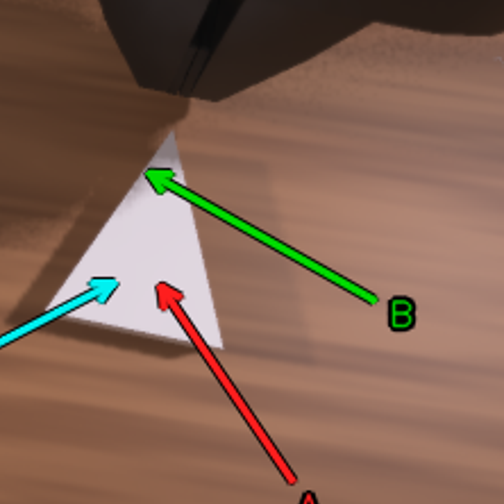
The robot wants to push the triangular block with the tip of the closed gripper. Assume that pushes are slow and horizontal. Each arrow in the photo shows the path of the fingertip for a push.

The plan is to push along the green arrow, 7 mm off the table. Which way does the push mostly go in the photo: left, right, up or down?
left

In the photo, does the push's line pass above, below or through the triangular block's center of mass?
Above it

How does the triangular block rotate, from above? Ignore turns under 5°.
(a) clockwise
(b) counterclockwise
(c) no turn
b
